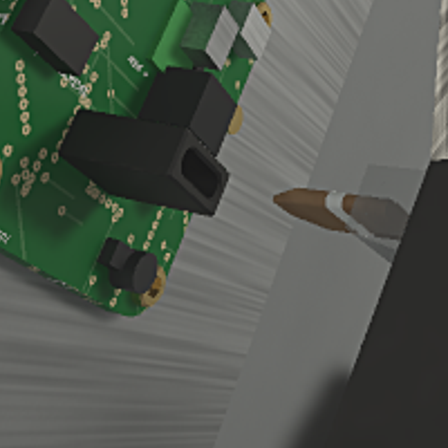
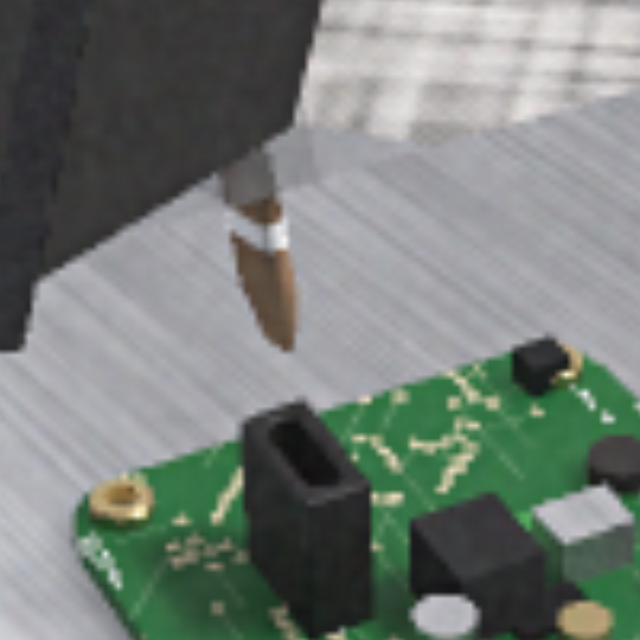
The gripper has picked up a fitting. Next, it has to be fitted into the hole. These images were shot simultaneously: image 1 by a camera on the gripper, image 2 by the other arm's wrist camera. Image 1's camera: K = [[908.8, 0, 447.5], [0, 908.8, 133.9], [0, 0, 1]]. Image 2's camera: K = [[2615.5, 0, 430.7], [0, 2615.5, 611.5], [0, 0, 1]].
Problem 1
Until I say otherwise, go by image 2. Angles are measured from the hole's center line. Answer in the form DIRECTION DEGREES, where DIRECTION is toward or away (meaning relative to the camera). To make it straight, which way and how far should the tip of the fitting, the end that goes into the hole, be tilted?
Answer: away 14

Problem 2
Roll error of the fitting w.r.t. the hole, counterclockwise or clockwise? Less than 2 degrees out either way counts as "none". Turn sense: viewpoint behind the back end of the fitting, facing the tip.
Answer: none

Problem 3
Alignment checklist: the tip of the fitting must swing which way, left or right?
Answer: left

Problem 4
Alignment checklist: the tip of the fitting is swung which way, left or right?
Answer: right

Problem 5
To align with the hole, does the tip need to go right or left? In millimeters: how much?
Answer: 2 mm right

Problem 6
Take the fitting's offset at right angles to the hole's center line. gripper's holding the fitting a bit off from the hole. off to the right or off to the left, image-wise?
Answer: to the left

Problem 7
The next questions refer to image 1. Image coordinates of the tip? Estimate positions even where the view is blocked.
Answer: x=283, y=205

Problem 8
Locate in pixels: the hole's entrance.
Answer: x=202, y=174

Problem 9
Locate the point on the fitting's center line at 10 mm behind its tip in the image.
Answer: x=348, y=213

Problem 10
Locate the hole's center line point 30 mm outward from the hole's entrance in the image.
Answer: x=420, y=218

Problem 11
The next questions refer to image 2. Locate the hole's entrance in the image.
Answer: x=303, y=450

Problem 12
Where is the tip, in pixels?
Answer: x=279, y=343

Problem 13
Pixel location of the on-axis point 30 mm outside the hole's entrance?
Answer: x=289, y=162

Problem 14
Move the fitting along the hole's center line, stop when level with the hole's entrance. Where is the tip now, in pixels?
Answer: x=285, y=455

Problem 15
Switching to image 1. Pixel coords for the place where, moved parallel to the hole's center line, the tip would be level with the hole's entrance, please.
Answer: x=197, y=187

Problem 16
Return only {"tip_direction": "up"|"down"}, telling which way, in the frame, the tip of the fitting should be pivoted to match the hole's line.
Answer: {"tip_direction": "up"}

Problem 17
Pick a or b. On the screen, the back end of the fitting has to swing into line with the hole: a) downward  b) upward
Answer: a
